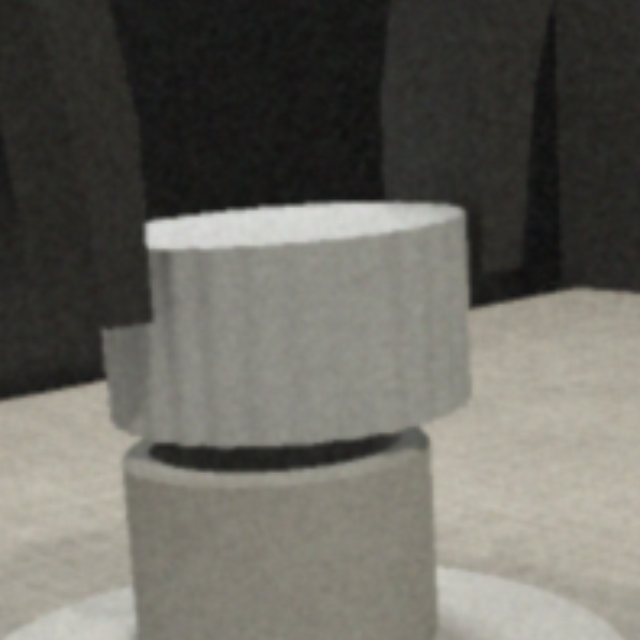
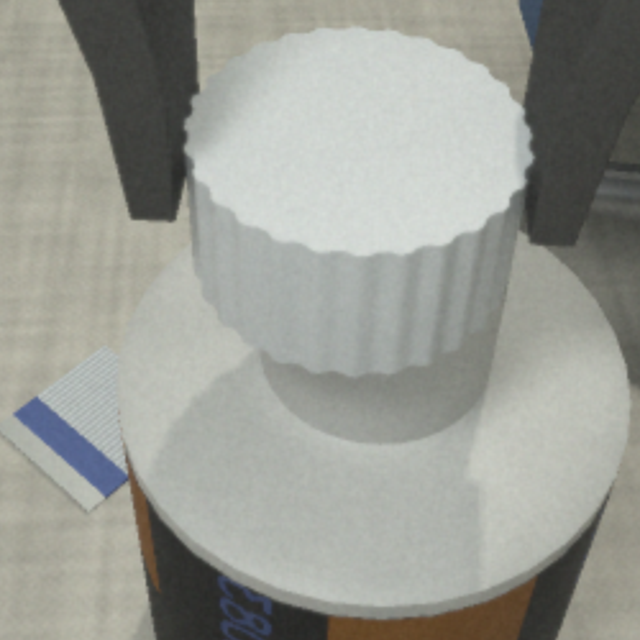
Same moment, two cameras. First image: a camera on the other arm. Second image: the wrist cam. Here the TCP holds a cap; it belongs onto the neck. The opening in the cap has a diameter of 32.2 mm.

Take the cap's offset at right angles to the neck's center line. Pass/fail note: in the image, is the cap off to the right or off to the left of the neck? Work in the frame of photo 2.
Off to the left
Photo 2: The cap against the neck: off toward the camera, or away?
toward the camera
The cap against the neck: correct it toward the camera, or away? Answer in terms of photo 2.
away
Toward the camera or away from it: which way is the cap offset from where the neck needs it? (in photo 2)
Toward
